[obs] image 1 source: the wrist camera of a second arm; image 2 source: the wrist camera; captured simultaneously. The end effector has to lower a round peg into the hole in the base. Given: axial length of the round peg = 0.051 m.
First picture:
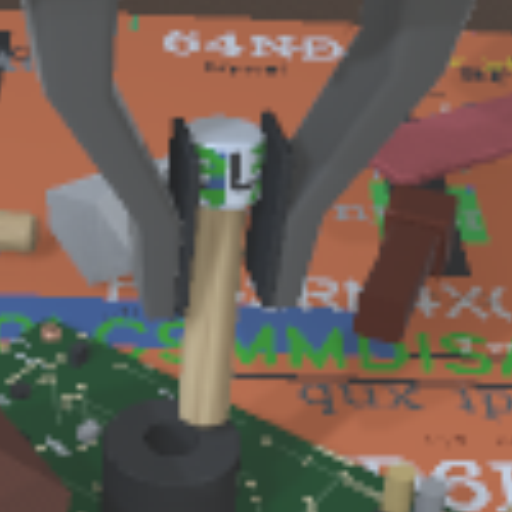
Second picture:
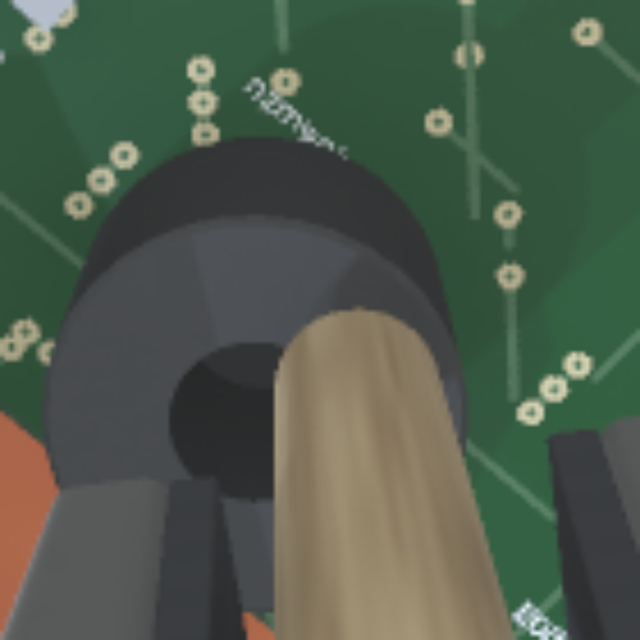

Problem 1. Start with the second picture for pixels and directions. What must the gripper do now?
Swing the round peg's rear end 4.6° away from the camera, pivoting on its tip. Shift the round peg 5 mm left and 3 mm away from the camera. Then push it straight in.
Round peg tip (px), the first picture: (203, 415)
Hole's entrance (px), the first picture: (172, 439)
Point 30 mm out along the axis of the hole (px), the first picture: (181, 285)
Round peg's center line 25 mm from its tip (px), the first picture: (213, 282)
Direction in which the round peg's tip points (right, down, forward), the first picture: [-0.01, 0.85, 0.52]
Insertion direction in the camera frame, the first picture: [0.00, 0.81, 0.59]
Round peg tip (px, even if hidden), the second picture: (356, 384)
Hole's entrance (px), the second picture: (254, 422)
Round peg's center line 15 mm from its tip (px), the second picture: (373, 503)
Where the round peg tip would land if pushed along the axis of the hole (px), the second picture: (355, 366)
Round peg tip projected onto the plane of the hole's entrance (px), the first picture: (202, 425)
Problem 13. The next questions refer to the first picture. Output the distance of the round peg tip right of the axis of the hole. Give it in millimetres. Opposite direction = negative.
5
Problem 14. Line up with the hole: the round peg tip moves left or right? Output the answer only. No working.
Left
